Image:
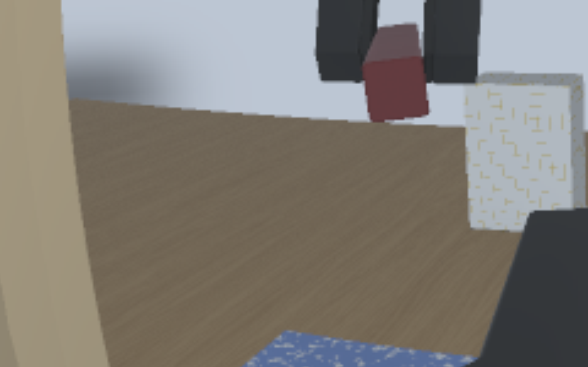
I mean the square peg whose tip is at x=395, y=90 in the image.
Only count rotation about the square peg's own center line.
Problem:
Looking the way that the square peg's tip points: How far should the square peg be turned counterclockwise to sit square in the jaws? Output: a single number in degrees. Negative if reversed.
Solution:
8

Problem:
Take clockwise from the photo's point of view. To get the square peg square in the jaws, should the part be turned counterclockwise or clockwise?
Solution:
clockwise

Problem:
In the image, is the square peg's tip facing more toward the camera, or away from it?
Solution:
toward

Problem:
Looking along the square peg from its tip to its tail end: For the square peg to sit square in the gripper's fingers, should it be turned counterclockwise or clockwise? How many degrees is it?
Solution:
clockwise, 8 degrees

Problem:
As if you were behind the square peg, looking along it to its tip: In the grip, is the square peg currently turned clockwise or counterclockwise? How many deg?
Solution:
clockwise, 8 degrees
